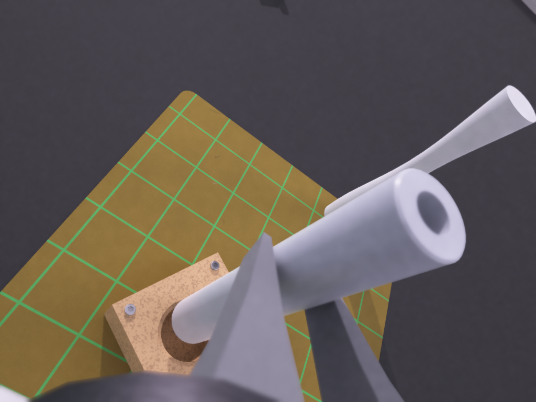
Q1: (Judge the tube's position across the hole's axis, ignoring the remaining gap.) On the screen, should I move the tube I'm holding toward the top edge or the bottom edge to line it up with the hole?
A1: bottom
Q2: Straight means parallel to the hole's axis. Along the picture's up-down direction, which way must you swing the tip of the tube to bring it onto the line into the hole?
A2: Downward
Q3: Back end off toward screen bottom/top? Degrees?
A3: Toward screen bottom, 2°
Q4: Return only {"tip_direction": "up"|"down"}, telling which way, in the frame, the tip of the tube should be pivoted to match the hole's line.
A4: {"tip_direction": "down"}
